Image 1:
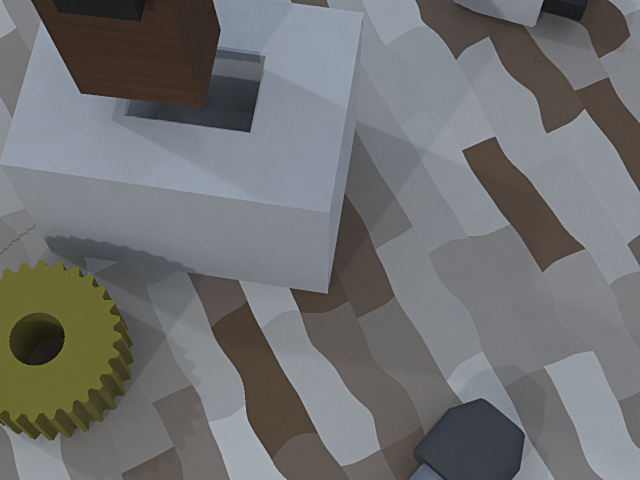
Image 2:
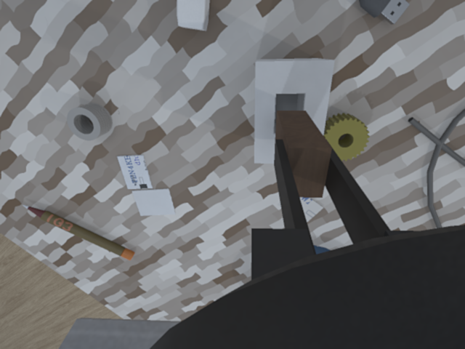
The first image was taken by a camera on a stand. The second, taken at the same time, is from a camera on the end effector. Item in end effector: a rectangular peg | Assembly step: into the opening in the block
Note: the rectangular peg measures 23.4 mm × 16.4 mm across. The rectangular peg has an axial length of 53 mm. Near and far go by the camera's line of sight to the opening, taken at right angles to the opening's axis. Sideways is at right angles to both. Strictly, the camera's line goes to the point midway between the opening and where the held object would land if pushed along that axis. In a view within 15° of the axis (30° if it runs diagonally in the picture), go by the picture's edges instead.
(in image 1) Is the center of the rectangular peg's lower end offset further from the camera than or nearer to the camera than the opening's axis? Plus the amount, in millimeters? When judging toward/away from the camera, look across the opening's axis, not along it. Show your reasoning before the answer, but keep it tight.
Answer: Image 1: tip at (151, 61), opening at (196, 83)
Image 2: tip at (289, 130), opening at (288, 114)
Let g be the gap along the axis, d the offset away from image 1's camera, and s the offset to the right in image 1
s ≈ -7.4 mm
In image 1 it looks 5.6 mm out along the axis: 0.5 g + 0.87 d + 0.03 s = 5.6
In image 2 it looks -3.8 mm across the axis (right is positive): -0.99 d + 0.12 s = -3.8
Solving: g = 6.5 mm, d = 2.9 mm
Final answer: 2.9 mm further
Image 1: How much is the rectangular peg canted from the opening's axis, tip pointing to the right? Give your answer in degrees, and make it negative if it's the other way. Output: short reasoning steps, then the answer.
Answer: Tip at (151, 61)
10 mm back along its center line: (140, 33)
If it were straight, that would be at (143, 32)
The difference has a component of 3.5 px to the left
At about 5.65 px/mm, that's 3.5 / 5.65 = 0.6 mm
Its tail end leans asin(0.6 / 10) = 3° that way, so its tip points to the right
Final answer: 3
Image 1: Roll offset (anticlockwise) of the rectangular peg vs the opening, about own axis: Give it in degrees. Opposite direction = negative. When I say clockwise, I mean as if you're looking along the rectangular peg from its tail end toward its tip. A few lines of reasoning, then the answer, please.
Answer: Across its tip, its midline runs from (90, 54) to (212, 68)
Matched to the opening, that would run from (90, 54) to (212, 68)
So it's rolled about 0°
Final answer: 0
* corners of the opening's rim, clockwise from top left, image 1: (145, 38), (265, 54), (250, 131), (126, 113)
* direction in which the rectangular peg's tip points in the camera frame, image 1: [0.06, 0.36, 0.93]
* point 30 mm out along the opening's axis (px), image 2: (295, 127)
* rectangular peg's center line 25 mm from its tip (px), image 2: (295, 146)
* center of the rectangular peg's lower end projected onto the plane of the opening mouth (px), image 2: (288, 127)
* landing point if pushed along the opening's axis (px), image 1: (155, 78)
